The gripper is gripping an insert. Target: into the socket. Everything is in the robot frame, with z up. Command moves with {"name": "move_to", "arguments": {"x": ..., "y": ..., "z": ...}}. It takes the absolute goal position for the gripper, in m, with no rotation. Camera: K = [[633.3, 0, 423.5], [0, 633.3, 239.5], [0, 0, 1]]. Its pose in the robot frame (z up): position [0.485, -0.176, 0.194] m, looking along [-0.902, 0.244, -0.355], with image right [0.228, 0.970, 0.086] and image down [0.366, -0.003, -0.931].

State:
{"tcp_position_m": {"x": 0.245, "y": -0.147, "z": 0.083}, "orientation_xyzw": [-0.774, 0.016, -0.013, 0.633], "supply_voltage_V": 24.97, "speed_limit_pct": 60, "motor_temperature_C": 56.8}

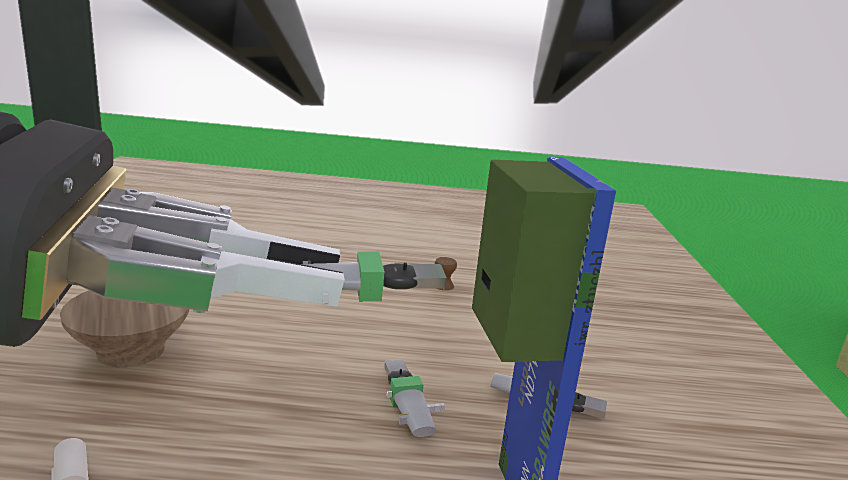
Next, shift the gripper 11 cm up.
{"name": "move_to", "arguments": {"x": 0.245, "y": -0.147, "z": 0.193}}
